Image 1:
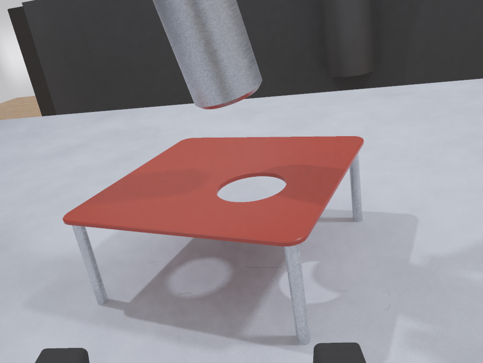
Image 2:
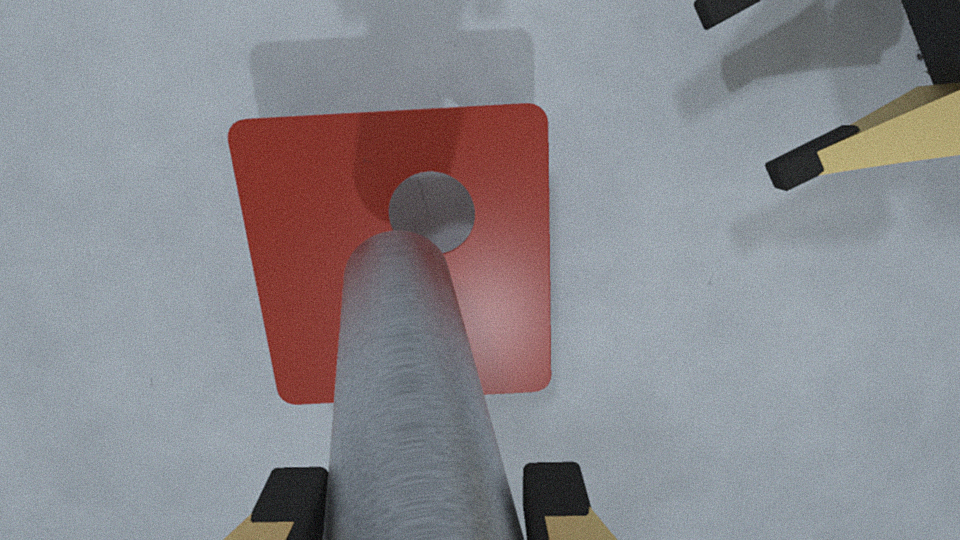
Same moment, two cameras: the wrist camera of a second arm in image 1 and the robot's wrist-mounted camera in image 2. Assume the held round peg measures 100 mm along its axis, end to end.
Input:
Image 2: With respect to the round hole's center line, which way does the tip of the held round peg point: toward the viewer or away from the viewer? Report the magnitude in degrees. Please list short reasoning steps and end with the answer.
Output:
Tip at (396, 275)
50 mm back along its center line: (408, 388)
If it were straight, that would be at (367, 364)
The difference has a component of 14.7 px away from the viewer
At about 4.34 px/mm, that's 14.7 / 4.34 = 3.4 mm
Its tail end leans asin(3.4 / 50) = 4° that way, so its tip points toward the viewer
Answer: Toward, 4 deg
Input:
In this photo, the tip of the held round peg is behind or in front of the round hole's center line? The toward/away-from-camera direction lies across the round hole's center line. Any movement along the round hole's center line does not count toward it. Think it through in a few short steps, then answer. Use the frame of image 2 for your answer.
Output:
Image 2: tip at (396, 275), round hole at (431, 214)
Image 1: tip at (229, 95), round hole at (251, 186)
Let g be the gap along the axis, d the offset away from image 2's camera, and s the offset to the right in image 2
s ≈ -5.1 mm
In image 2 it looks 18.8 mm out along the axis: 0.26 g + 0.96 d + 0.05 s = 18.8
In image 1 it looks 37.6 mm out along the axis: 0.92 g + 0.29 d - 0.26 s = 37.6
Solving: g = 36.3 mm, d = 10.0 mm
Answer: Behind
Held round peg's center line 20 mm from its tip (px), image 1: (212, 47)
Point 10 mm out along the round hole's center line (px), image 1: (247, 163)
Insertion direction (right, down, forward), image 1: [0.15, 0.91, 0.38]
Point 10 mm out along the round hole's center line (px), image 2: (429, 222)
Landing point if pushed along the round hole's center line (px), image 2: (409, 237)
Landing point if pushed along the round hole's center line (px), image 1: (243, 177)
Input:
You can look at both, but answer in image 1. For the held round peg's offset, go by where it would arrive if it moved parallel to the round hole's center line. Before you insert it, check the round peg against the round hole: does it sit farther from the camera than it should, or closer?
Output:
Farther
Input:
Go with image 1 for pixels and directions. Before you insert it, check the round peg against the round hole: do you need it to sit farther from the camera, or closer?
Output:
Closer
